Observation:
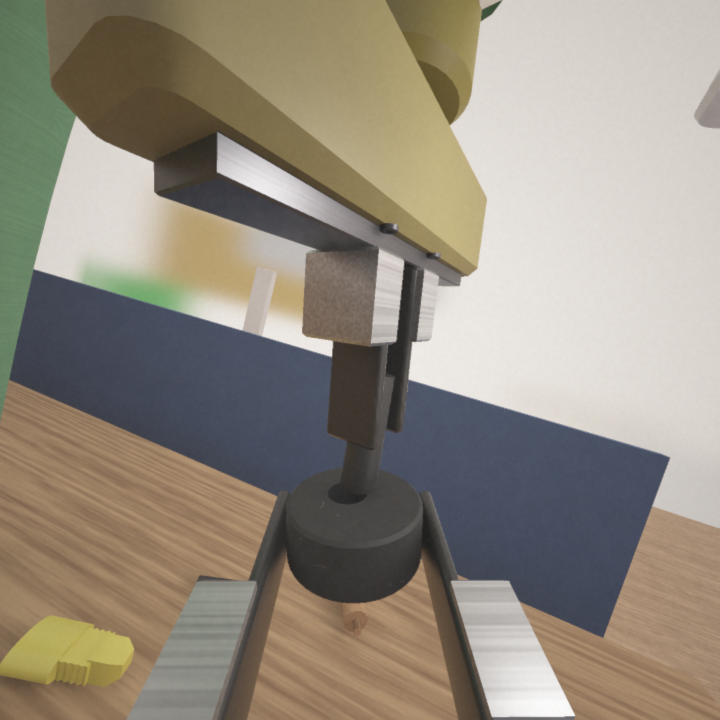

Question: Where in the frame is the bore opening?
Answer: (347, 492)
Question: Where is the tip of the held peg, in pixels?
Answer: (358, 484)
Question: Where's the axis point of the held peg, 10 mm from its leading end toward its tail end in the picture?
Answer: (362, 458)
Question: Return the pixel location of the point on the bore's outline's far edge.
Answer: (348, 482)
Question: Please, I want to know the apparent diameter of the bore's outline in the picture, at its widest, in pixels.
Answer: 40 px
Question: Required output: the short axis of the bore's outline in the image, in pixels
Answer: 22 px
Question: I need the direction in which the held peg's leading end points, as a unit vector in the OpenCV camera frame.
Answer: [-0.16, 0.98, 0.08]
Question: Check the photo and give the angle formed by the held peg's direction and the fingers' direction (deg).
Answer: 6°
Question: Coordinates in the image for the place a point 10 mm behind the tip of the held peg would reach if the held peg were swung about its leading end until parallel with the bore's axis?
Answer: (358, 458)
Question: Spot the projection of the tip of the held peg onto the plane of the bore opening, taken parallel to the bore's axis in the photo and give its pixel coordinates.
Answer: (358, 488)
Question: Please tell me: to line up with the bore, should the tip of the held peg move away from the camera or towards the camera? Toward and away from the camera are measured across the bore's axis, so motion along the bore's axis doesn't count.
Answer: Towards
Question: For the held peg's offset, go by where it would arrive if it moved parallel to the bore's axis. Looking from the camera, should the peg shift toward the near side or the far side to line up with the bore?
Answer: Near side
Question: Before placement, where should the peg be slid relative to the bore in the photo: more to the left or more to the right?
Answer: It should be slid more to the left.
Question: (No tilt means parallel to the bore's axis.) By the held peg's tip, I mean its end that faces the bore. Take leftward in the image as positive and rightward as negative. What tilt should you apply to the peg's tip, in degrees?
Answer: -8°
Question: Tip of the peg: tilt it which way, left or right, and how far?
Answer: 8° to the right
